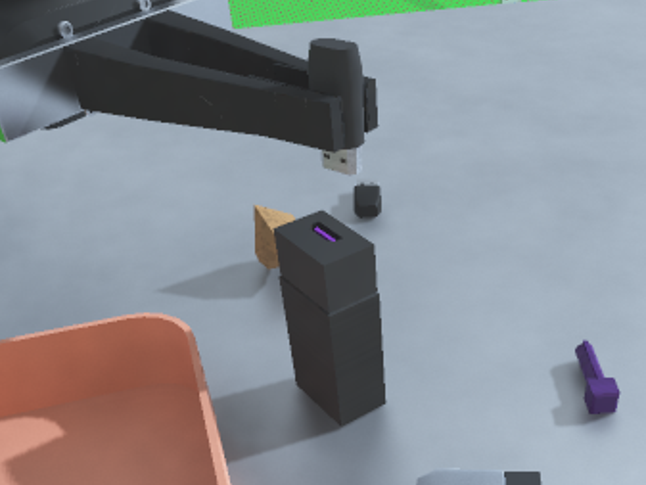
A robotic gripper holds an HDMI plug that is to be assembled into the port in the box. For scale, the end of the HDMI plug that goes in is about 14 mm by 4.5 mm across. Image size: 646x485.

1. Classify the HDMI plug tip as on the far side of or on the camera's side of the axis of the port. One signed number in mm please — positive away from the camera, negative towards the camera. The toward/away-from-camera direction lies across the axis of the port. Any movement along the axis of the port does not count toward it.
0.0

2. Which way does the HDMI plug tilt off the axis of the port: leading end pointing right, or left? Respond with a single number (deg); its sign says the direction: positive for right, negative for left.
-2

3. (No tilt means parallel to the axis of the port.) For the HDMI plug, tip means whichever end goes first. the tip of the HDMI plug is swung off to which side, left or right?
left

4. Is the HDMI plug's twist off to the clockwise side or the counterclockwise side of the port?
counterclockwise

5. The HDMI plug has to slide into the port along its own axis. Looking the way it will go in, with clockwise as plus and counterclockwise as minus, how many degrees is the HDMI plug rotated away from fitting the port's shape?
-18°
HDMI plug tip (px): (340, 169)
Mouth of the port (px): (324, 232)
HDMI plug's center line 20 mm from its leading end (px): (336, 104)
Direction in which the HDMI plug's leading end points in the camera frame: [-0.01, 0.77, 0.64]
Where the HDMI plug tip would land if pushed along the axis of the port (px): (345, 230)
